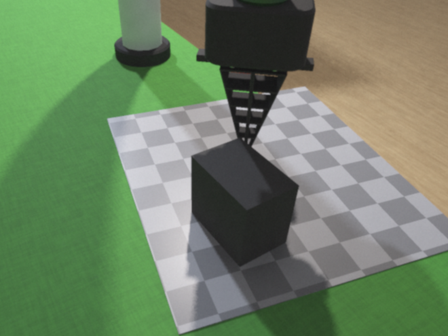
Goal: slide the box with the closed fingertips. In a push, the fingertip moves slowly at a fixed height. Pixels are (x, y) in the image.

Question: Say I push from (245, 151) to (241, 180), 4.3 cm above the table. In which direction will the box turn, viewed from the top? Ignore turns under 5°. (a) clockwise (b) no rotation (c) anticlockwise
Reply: c
